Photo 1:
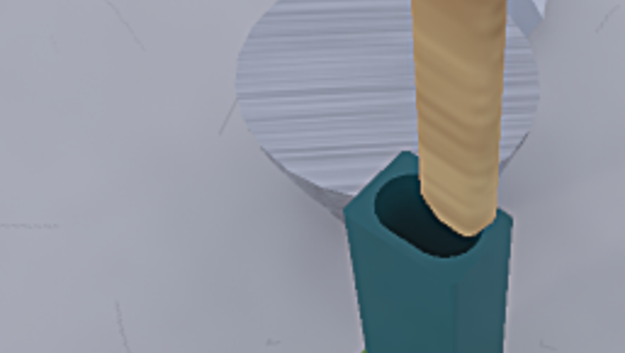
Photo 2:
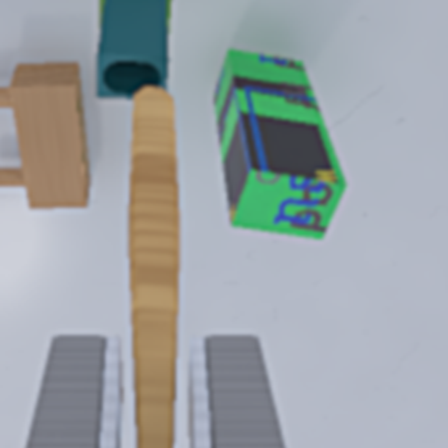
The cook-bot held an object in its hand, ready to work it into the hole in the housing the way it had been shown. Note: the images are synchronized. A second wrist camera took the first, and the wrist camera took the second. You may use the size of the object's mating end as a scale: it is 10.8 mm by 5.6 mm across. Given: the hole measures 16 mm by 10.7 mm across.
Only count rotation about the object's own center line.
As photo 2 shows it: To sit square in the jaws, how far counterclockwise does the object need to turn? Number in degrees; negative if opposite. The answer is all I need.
5
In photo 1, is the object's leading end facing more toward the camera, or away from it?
away
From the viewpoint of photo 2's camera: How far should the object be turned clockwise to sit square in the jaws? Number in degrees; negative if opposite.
-5
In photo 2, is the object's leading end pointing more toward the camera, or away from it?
away
